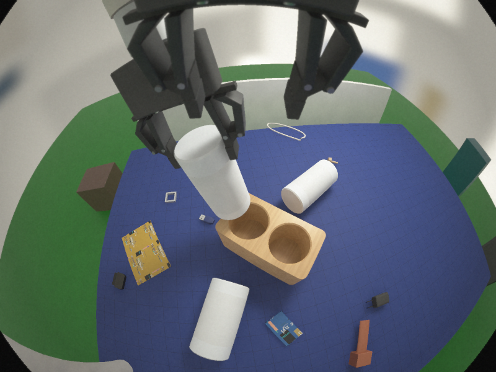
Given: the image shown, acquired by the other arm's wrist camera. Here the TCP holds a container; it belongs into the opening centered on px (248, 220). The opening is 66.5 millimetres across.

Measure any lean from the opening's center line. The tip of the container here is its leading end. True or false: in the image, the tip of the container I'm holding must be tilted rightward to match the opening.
False

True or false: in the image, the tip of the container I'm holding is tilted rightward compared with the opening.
True

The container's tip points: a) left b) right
b

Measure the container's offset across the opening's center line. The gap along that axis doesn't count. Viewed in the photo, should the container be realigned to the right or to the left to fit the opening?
Right

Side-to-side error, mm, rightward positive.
-23.1 mm

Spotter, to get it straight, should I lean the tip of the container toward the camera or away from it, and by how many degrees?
Away from the camera, 2°

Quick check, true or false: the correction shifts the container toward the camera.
True

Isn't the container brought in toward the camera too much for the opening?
No

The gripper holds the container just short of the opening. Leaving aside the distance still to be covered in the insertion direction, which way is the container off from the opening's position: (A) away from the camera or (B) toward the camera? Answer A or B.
A
